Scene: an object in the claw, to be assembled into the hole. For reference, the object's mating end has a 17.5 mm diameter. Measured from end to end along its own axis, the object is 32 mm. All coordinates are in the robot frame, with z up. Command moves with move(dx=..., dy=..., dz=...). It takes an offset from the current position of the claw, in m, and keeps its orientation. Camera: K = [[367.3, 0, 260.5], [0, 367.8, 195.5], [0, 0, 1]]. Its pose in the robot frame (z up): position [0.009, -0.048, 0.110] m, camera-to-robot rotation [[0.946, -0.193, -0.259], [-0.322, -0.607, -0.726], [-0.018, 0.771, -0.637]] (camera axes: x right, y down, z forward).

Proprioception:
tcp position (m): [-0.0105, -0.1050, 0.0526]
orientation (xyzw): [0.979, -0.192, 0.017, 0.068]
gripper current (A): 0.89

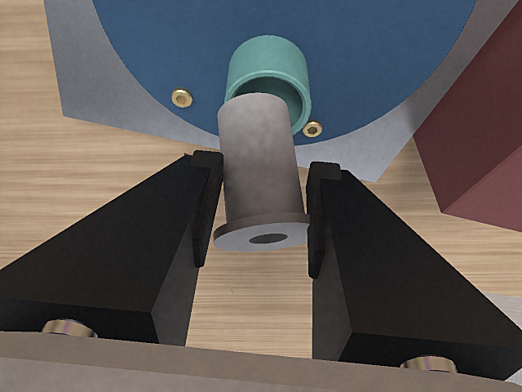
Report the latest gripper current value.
0.89 A

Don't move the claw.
move(dx=0.0000, dy=0.0000, dz=0.0000)
